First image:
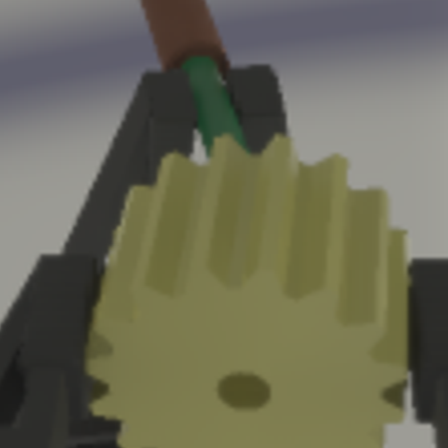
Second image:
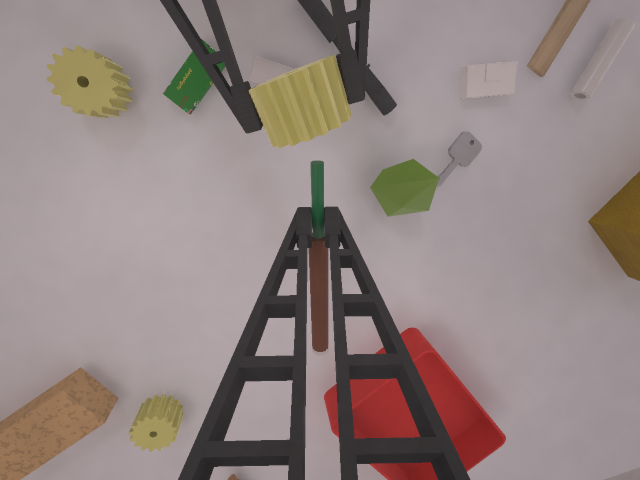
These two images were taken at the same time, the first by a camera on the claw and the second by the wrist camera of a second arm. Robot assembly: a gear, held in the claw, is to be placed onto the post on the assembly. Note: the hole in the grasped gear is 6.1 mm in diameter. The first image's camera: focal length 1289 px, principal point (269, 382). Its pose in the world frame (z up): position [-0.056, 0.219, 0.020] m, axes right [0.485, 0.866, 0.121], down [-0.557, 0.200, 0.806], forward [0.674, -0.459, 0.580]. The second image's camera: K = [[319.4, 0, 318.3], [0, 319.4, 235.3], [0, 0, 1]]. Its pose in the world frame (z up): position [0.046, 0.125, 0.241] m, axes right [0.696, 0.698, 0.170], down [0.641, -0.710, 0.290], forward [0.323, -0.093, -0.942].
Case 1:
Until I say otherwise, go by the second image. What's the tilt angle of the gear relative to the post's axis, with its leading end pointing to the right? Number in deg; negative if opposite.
19
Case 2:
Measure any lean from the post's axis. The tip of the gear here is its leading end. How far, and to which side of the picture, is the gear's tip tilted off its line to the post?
19° to the right
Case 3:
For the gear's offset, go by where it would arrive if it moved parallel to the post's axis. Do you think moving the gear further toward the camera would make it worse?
No
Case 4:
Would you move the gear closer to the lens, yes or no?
Yes
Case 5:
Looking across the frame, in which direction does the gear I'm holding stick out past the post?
To the left.
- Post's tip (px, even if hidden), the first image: (253, 224)
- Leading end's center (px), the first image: (262, 256)
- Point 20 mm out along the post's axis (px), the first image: (290, 327)
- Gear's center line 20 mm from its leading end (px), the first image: (246, 371)
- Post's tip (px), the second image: (317, 162)
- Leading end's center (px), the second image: (311, 129)
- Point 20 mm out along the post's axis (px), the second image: (316, 113)
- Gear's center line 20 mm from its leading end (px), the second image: (293, 80)
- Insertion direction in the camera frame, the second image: [0.02, 0.87, 0.50]
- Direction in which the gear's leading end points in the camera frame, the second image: [0.33, 0.81, 0.48]
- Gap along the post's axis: 12.6 mm
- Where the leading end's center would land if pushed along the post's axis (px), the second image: (311, 158)
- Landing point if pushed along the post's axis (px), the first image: (239, 193)
